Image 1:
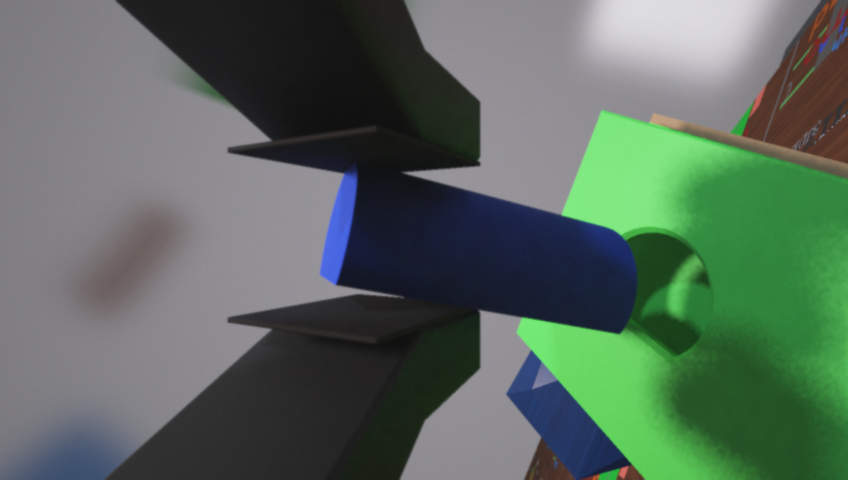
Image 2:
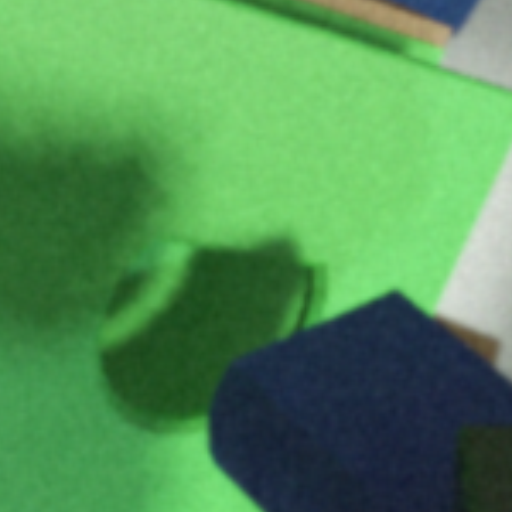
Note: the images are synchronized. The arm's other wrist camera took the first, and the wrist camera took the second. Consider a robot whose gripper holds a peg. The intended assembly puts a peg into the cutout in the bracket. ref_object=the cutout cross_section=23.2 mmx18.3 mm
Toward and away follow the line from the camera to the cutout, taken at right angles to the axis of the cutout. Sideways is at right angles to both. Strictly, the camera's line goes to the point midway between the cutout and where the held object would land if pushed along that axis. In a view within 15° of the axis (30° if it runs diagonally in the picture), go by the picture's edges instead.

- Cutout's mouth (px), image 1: (645, 294)
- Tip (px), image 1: (587, 288)
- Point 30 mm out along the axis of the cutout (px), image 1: (511, 291)
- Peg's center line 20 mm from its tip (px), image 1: (489, 267)
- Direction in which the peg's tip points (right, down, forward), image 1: [0.93, 0.21, 0.32]
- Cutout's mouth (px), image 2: (217, 321)
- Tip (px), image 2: (309, 377)
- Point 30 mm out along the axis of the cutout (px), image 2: (408, 504)
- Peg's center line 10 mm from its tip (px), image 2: (383, 444)
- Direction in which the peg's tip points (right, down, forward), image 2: [-0.64, -0.53, 0.55]
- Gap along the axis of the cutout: 11.2 mm
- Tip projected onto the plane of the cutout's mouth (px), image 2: (244, 317)
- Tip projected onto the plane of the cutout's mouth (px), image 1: (631, 289)
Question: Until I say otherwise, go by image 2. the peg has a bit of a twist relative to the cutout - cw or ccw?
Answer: ccw
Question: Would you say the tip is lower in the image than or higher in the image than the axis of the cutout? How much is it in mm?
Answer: 2.0 mm higher
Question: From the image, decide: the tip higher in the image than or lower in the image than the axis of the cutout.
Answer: Higher
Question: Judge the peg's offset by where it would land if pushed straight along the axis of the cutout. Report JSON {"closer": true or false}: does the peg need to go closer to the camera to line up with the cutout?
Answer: {"closer": true}
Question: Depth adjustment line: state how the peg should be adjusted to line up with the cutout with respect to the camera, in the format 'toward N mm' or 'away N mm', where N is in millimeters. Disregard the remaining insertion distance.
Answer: toward 2.3 mm
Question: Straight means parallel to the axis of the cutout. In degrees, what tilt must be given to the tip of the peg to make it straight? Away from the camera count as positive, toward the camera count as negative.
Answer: +10°
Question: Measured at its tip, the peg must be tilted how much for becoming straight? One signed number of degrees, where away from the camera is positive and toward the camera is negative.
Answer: +10°
